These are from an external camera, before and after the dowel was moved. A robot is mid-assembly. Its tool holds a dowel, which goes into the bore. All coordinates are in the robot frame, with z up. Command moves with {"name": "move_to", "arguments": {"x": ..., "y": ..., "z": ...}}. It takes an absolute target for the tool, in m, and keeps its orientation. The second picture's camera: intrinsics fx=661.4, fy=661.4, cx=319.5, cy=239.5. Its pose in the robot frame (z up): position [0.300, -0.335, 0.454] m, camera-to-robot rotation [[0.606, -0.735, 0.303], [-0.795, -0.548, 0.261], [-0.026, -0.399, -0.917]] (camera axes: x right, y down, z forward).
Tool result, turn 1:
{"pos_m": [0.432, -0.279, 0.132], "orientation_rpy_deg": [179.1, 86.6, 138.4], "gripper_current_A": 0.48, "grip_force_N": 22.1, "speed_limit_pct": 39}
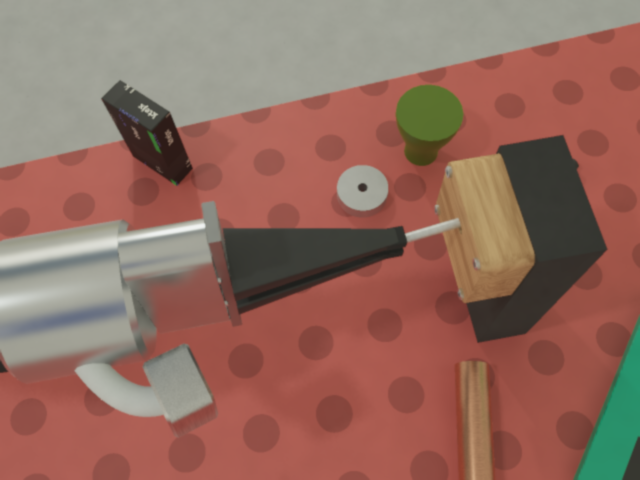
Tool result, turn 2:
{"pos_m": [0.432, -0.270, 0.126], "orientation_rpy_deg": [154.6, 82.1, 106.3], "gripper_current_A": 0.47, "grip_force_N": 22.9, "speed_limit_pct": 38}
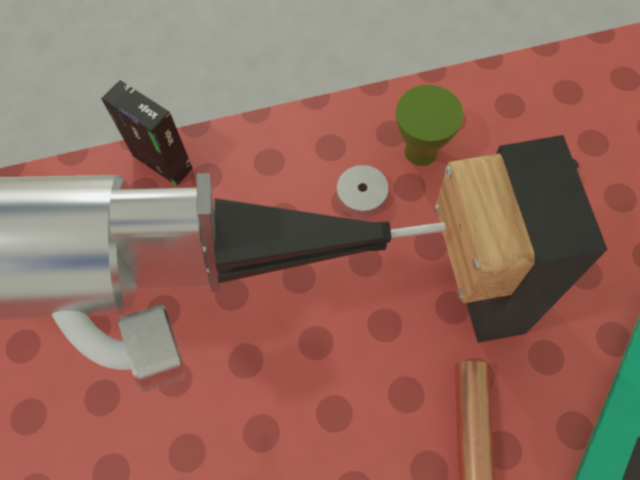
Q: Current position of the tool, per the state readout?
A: [0.432, -0.270, 0.126]

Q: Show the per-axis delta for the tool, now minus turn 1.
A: [0.000, 0.009, -0.006]
